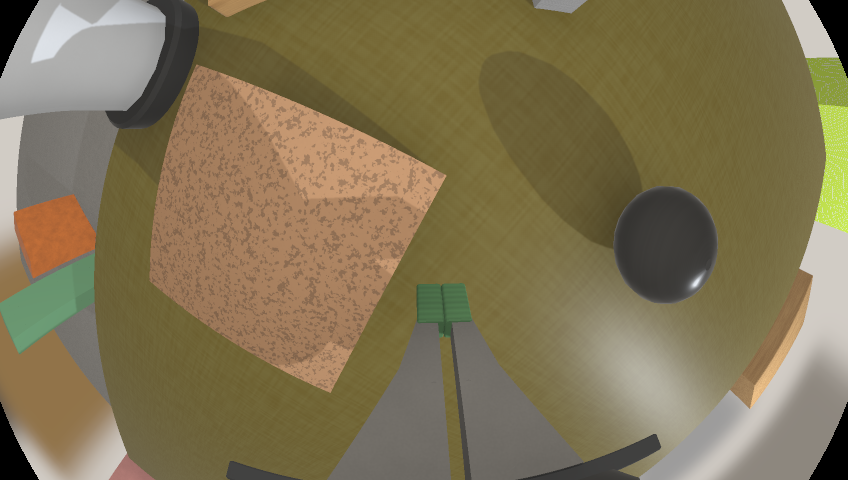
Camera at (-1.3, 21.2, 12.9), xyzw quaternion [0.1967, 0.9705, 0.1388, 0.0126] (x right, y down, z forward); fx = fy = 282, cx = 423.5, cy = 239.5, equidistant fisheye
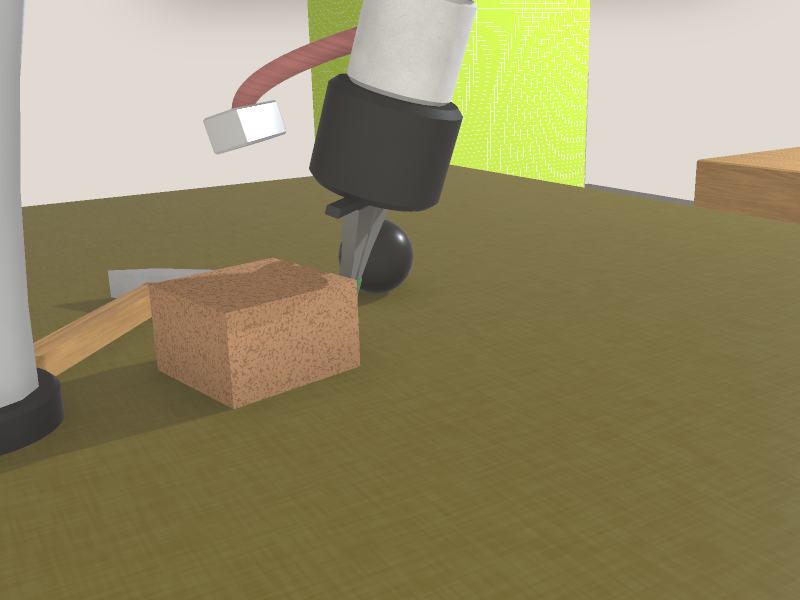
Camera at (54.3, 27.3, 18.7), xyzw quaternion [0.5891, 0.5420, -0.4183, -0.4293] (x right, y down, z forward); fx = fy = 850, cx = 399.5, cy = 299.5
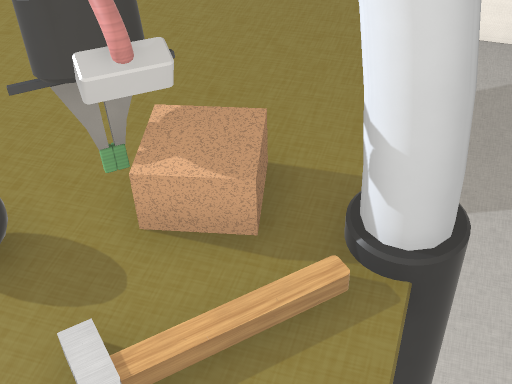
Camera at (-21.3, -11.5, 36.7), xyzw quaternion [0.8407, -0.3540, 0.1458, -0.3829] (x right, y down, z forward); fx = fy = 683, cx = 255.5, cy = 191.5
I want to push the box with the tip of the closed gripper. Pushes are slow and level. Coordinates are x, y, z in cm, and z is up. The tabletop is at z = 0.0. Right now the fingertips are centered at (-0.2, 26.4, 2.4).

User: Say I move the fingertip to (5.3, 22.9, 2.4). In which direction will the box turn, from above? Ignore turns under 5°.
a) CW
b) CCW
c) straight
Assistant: a

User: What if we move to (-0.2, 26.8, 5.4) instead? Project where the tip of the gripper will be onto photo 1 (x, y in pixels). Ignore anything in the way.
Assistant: (451, 340)

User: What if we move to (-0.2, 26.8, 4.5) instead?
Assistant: (448, 326)

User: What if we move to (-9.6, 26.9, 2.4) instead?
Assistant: (626, 218)

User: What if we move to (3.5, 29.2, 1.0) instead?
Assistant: (390, 348)

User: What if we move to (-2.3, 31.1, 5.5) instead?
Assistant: (534, 395)
